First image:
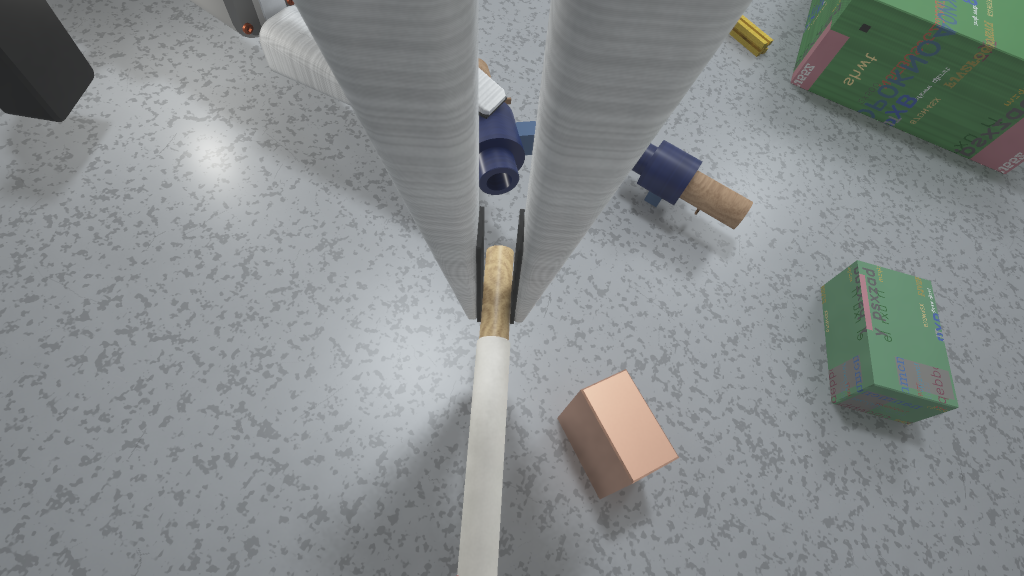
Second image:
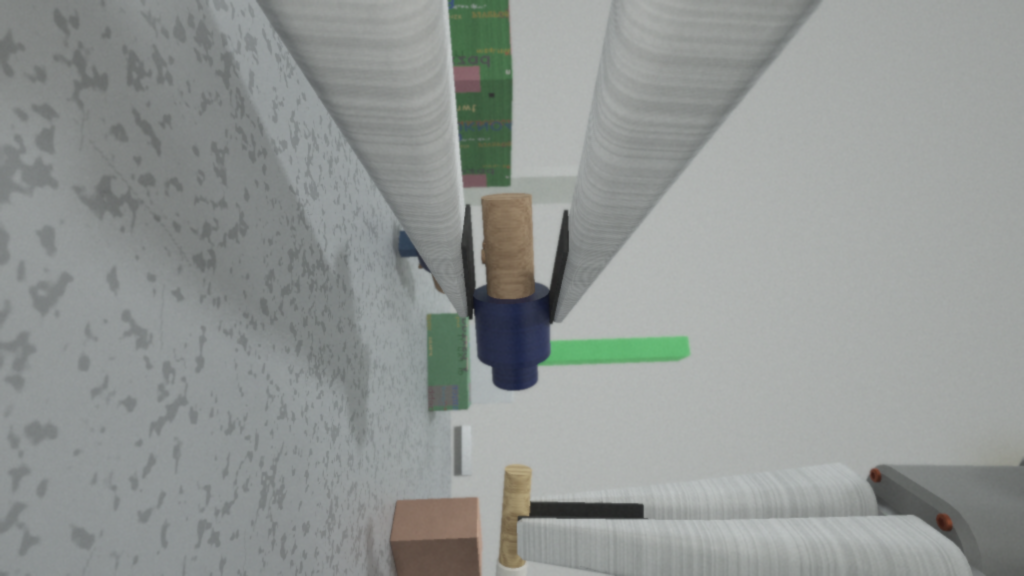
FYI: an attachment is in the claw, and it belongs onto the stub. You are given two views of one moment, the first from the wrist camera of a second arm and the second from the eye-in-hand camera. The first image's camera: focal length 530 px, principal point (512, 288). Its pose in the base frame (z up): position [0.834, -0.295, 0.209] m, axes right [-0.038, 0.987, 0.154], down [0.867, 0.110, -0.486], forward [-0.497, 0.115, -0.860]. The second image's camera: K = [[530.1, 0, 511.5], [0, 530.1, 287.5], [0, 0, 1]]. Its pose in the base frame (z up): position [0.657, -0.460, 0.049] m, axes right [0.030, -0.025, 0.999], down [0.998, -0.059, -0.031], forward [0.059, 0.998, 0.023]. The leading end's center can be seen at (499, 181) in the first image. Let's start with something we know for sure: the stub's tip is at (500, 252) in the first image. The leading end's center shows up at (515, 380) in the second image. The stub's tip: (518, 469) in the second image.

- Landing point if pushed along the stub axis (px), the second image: (509, 471)
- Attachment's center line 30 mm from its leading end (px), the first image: (484, 126)
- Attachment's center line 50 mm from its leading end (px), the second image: (508, 237)

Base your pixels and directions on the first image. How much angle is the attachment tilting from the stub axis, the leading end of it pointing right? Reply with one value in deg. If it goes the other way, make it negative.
15

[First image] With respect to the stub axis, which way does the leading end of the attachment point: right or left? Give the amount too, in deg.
Right, 15°
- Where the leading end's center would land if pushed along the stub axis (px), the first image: (493, 255)
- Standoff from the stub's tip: 3.2 cm
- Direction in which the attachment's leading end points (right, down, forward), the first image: [0.21, 0.86, -0.47]
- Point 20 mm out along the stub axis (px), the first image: (503, 204)

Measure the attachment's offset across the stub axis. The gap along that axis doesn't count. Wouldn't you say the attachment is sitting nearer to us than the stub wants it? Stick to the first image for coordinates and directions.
No

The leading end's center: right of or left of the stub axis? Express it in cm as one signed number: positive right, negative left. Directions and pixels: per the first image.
-0.2

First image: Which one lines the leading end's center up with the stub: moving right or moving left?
Right
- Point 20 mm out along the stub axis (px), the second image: (522, 413)

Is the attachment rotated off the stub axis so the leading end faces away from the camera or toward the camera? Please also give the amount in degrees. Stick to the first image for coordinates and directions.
Toward, 6°

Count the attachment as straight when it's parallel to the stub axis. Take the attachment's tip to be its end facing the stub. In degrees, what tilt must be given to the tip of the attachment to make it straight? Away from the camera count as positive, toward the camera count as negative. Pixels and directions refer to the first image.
+6°
